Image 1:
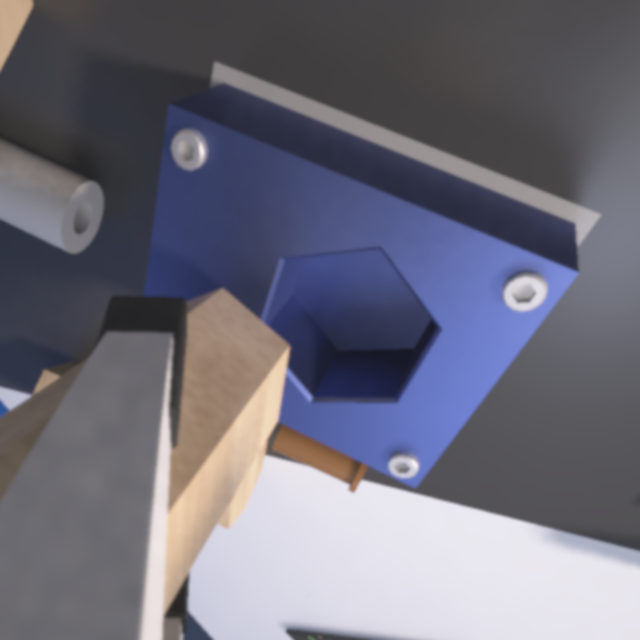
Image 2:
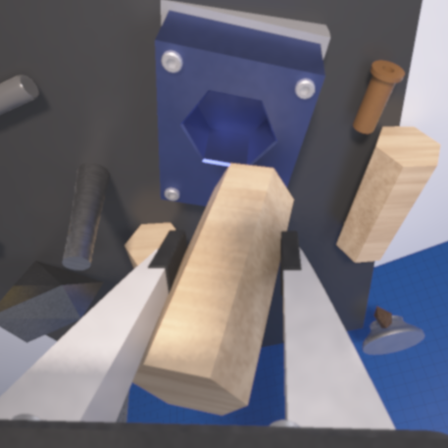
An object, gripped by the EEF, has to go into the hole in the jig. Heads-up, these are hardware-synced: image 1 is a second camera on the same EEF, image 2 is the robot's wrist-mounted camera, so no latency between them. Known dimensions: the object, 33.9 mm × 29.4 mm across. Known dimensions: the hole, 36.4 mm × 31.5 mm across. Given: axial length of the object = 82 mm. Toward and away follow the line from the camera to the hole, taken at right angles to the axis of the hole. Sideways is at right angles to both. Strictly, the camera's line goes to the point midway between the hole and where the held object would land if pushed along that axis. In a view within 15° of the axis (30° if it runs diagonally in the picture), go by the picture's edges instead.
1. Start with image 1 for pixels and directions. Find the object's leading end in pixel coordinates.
(215,368)
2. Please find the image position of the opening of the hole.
(341,333)
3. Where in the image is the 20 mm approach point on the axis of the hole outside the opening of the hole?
(310,387)
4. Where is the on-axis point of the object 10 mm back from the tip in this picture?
(197,387)
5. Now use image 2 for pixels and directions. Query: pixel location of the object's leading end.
(253,194)
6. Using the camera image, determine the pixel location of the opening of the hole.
(229,133)
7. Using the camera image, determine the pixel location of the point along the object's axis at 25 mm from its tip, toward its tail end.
(238,238)
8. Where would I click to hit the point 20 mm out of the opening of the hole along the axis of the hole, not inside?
(224,168)
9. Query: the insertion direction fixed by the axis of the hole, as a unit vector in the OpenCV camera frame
[0.03, -0.78, 0.62]
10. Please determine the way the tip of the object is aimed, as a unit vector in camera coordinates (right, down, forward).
[0.20, -0.73, 0.65]
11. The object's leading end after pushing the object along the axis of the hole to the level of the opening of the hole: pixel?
(254,176)
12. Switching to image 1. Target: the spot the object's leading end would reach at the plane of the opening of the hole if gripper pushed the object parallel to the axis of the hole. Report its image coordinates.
(236,343)
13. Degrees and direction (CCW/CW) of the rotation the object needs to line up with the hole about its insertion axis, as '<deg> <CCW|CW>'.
12.3 CW
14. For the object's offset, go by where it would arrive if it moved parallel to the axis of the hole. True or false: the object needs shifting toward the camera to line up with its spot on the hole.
True
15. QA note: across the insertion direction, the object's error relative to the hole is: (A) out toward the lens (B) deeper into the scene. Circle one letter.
B
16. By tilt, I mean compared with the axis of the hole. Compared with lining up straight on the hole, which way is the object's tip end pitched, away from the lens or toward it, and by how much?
Away from the lens, 10.6°
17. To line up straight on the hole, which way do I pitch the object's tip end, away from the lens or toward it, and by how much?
Toward the lens, 10.6°
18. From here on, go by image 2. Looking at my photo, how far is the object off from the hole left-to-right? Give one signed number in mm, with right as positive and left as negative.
+11.8 mm
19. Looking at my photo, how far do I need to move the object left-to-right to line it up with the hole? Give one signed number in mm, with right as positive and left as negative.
-11.8 mm
